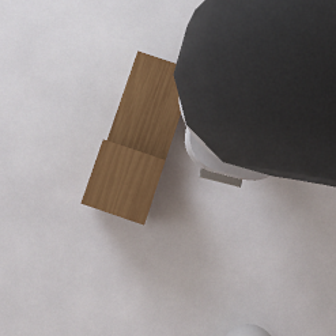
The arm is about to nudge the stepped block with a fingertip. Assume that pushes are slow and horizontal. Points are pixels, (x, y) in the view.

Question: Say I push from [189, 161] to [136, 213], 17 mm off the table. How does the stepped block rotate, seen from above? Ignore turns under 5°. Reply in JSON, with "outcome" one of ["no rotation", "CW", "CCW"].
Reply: {"outcome": "CW"}
